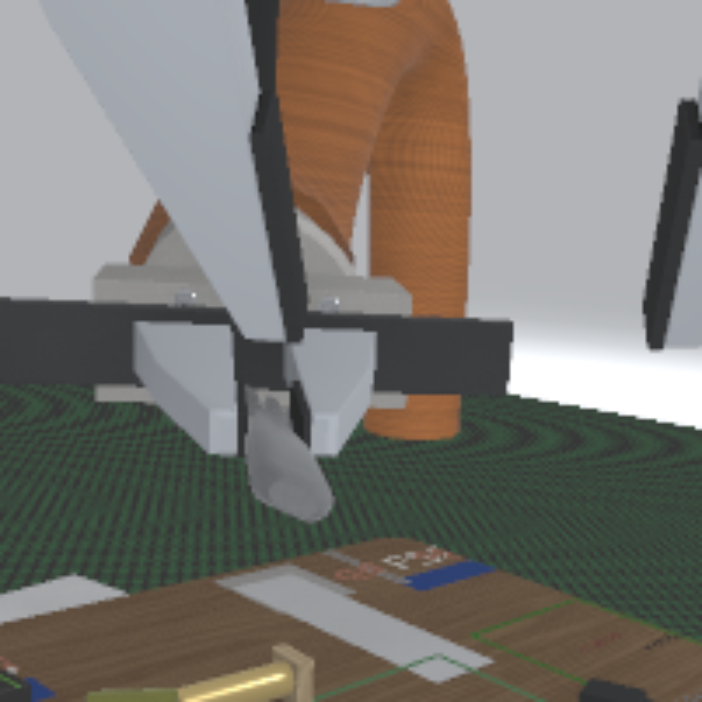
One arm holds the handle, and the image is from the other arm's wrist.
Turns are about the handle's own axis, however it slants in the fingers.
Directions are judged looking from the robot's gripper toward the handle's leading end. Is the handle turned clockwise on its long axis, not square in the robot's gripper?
No

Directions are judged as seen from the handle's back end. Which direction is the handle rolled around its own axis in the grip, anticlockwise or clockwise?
Anticlockwise
